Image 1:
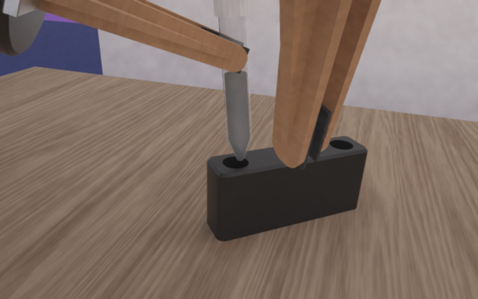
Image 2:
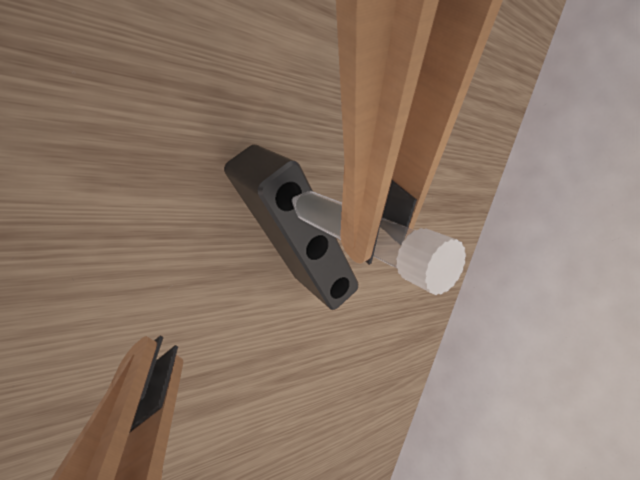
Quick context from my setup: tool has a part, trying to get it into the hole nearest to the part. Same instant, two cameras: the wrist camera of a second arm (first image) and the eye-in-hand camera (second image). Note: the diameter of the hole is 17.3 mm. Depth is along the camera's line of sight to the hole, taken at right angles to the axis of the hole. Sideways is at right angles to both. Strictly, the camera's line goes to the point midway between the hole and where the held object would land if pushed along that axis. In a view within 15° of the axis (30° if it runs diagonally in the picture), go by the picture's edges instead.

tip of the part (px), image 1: (240, 159)
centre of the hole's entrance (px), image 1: (235, 162)
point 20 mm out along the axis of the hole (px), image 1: (236, 134)
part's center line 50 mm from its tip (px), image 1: (236, 86)
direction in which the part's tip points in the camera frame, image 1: [0.05, 0.90, 0.44]
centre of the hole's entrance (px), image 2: (288, 196)
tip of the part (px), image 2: (295, 200)
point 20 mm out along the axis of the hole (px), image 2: (308, 207)
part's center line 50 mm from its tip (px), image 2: (348, 224)
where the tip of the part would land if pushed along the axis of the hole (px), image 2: (295, 200)
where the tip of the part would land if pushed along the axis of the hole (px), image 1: (240, 159)
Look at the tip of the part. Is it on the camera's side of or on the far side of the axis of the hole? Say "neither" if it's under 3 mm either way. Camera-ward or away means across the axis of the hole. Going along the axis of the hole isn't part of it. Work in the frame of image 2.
far side
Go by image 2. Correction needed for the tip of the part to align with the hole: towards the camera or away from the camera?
towards
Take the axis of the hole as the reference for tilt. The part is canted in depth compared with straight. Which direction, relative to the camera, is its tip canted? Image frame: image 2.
Away from the camera
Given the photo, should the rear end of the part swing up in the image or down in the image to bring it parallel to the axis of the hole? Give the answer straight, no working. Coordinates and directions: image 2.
down
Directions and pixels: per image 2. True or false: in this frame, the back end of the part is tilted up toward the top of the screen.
True
